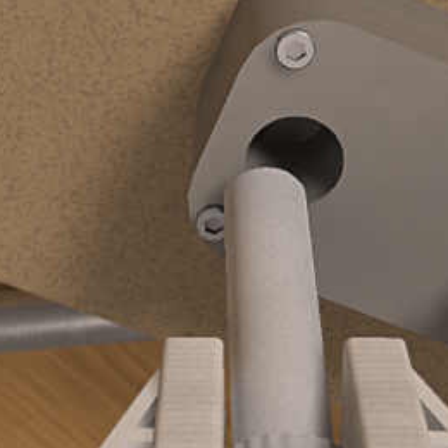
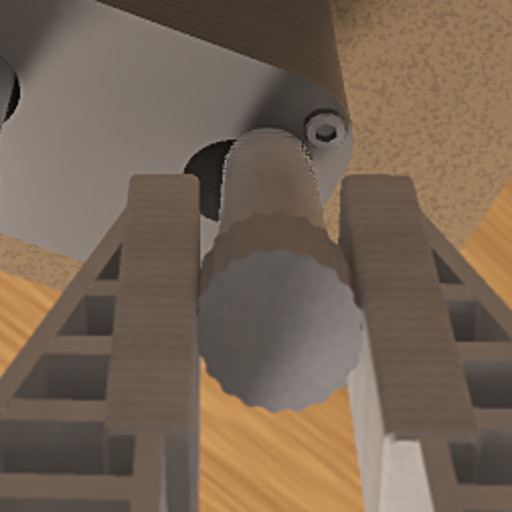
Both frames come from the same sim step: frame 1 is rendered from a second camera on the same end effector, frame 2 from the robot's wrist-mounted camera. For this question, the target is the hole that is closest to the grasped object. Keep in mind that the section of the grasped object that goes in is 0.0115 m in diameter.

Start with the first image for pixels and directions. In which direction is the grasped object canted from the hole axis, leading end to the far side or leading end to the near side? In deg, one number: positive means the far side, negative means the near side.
-22.0

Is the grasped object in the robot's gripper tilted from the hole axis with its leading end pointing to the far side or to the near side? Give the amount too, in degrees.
near side, 22.0°

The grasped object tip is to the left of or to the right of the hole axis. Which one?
left

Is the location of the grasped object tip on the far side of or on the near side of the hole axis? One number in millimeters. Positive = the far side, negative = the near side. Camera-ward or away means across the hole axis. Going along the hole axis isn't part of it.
3

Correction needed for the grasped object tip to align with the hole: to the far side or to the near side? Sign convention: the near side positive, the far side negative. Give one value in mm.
3

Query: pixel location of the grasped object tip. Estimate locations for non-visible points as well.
(264, 192)

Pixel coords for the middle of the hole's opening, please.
(294, 162)

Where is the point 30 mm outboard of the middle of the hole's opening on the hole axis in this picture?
(309, 268)

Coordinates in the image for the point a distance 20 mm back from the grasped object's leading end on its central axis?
(272, 309)

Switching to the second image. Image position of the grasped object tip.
(268, 169)

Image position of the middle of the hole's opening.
(234, 183)

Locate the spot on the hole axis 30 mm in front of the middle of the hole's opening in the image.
(239, 354)

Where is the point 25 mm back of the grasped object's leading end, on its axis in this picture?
(272, 231)

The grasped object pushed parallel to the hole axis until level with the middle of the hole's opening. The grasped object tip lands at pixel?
(267, 159)

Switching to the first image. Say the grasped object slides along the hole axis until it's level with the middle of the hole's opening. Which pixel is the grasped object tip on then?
(263, 186)

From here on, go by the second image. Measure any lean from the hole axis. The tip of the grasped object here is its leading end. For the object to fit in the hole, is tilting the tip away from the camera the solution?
No

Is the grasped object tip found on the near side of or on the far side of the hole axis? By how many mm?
near side, 4 mm

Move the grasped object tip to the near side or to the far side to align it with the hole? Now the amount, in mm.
far side, 4 mm
